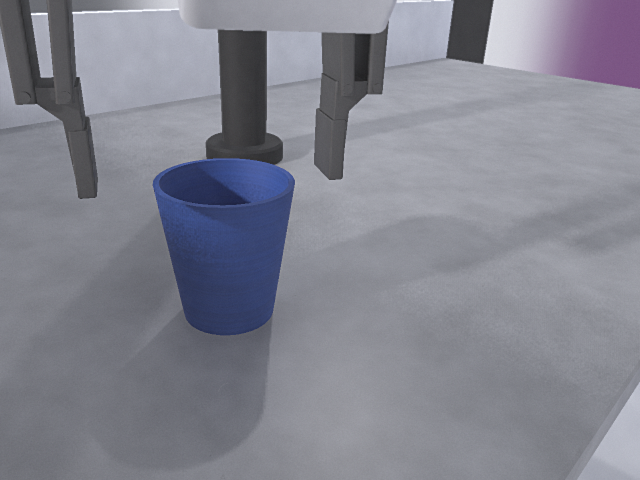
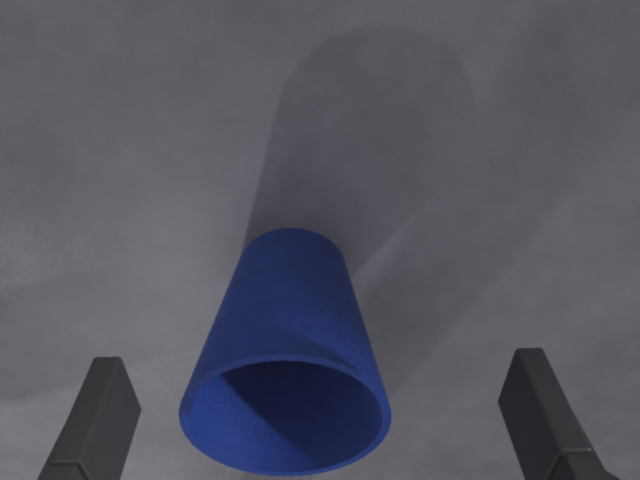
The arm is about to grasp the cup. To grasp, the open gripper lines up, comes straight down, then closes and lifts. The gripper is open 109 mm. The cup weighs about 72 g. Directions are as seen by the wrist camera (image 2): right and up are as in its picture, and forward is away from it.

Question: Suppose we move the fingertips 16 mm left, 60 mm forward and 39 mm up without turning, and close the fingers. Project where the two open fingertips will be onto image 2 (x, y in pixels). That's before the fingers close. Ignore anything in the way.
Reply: (150, 248) and (413, 243)

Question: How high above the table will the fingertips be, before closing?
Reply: 43 mm

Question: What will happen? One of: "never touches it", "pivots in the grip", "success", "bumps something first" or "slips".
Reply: slips
